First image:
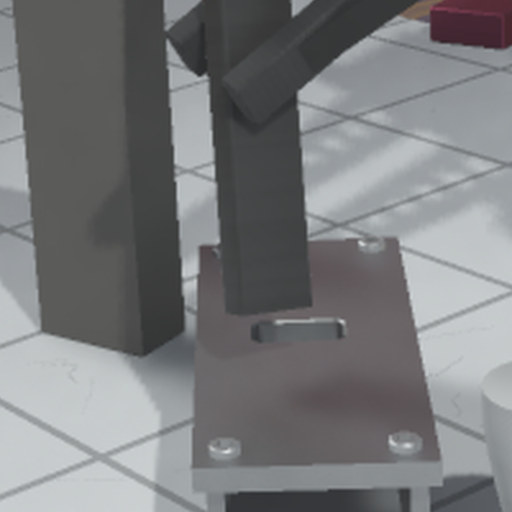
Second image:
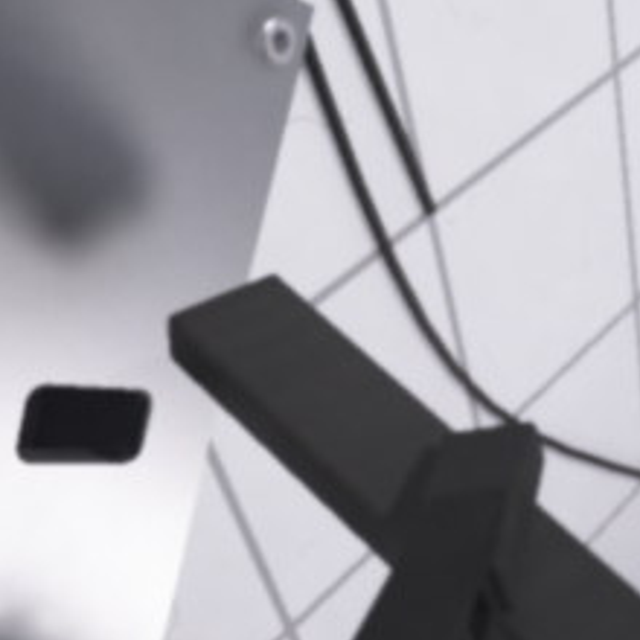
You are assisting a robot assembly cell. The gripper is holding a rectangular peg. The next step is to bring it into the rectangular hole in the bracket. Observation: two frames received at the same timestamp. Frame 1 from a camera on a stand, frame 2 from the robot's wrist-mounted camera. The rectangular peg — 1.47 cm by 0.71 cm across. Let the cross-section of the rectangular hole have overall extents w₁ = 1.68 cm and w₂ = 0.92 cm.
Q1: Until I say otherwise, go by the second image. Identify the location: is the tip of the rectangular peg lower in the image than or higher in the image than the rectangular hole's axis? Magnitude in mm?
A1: higher, 18.4 mm
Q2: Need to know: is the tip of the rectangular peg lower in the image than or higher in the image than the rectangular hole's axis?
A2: higher
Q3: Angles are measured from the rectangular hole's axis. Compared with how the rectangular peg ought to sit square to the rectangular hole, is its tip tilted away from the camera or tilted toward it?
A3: Toward it
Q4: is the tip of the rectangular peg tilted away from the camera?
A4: no
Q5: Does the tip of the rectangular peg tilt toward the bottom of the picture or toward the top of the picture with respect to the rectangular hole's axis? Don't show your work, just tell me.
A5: up
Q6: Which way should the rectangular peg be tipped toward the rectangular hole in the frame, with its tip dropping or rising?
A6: dropping
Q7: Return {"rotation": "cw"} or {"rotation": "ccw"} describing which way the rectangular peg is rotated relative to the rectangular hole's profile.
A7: {"rotation": "ccw"}
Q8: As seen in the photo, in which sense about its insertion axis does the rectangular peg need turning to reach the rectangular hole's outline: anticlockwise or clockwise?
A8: clockwise
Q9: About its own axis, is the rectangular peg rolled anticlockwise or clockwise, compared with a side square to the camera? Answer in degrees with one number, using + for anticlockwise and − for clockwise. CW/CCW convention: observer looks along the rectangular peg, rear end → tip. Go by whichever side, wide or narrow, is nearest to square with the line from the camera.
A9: -33
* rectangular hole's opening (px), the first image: (298, 330)
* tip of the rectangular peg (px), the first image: (268, 309)
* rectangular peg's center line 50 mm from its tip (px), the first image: (248, 28)
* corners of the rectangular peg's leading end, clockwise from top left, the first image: (222, 312), (293, 303), (315, 306), (242, 316)
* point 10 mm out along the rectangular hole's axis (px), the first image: (295, 280)
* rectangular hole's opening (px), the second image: (87, 425)
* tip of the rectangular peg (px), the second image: (225, 316)
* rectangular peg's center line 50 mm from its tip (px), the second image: (525, 591)
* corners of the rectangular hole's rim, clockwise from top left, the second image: (30, 385), (153, 392), (137, 462), (14, 462)
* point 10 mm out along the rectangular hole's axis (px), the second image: (142, 455)
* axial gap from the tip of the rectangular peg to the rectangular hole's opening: 12.0 mm
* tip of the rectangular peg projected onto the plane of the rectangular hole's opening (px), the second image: (155, 285)
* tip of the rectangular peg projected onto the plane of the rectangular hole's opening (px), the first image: (272, 371)
